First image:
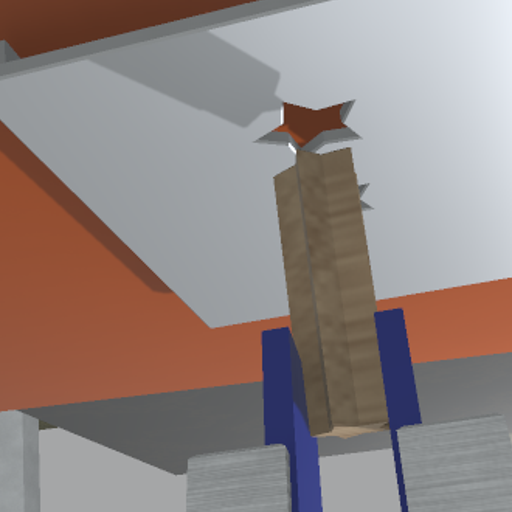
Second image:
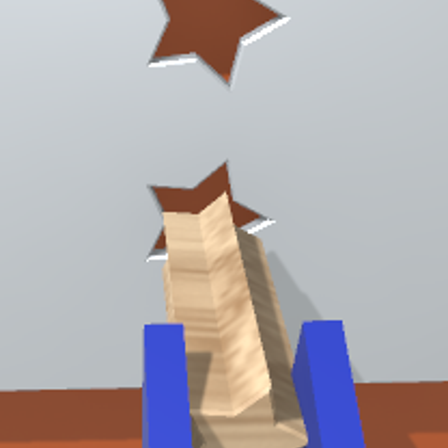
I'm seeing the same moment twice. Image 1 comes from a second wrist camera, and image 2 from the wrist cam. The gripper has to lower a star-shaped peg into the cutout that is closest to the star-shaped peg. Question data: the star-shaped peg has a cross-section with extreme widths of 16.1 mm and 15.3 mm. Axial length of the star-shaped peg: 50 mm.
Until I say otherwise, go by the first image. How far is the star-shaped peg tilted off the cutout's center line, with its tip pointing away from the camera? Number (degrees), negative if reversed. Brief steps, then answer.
If it were straight, the star-shaped peg would be seen about 61° from end-on
It's seen about 61° from end-on
Its back end leans 61 - 61 = 0°
Answer: 0
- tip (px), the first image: [317, 166]
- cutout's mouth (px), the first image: [310, 130]
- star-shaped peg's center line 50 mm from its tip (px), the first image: [353, 429]
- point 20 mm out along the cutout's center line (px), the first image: [324, 226]
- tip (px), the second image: [206, 239]
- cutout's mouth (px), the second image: [203, 222]
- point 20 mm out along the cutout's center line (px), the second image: [214, 285]
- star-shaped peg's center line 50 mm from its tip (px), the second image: [243, 443]
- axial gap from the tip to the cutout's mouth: 7.2 mm
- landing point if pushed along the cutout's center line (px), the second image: [202, 217]
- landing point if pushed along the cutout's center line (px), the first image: [312, 132]
